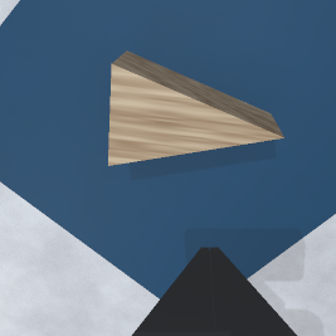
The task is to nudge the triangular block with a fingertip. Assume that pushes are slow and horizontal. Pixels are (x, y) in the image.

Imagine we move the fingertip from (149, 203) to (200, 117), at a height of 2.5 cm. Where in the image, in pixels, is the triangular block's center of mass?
(171, 112)

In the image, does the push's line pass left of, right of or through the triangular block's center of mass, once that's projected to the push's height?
Right of it

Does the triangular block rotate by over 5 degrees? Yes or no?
Yes
